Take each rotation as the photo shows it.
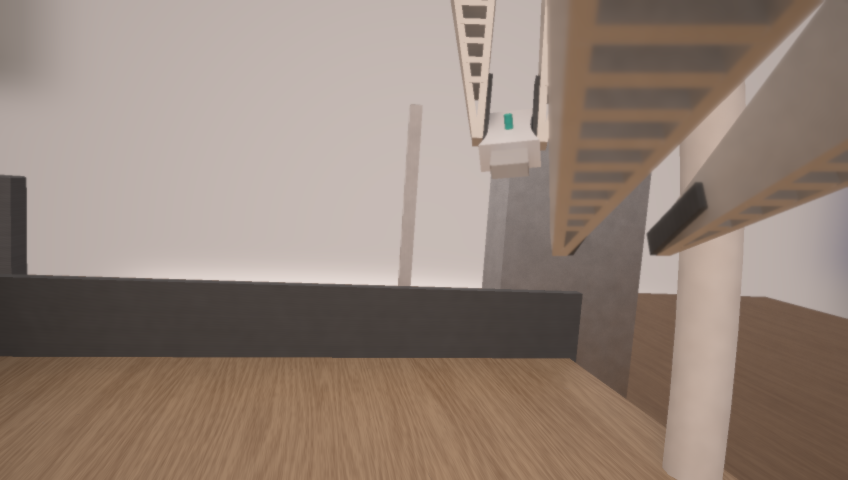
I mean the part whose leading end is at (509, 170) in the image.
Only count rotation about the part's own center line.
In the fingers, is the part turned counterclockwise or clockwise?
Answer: Counterclockwise
